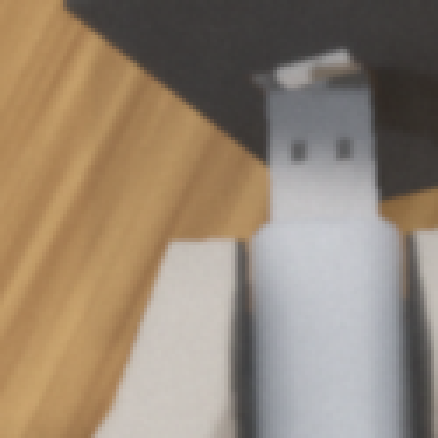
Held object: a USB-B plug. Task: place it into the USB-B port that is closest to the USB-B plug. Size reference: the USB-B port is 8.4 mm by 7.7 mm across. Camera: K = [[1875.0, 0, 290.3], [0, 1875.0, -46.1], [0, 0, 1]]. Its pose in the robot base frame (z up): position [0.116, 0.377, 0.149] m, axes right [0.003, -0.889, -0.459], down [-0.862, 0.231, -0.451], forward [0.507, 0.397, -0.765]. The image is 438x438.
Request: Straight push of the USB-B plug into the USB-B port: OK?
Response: No. Roll the USB-B plug 25.4° anticlockwise, as seen from its rear end. Then slide it straight in.
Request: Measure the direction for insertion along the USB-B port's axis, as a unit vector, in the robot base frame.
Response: [1.00, 0.05, 0.00]
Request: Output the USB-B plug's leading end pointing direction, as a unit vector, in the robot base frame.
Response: [1.00, 0.05, -0.01]
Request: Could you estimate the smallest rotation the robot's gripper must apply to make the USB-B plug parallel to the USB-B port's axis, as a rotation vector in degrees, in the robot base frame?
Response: [0, -1, 0]
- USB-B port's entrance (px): [318, 82]
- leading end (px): [319, 107]
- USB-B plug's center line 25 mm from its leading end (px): [333, 408]
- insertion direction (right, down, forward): [-0.04, -0.85, 0.53]
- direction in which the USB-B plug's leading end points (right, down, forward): [-0.03, -0.84, 0.54]
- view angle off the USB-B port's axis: 62.2°
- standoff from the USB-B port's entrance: 2.2 mm
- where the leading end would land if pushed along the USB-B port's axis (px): [318, 82]
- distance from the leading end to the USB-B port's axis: 0.1 mm
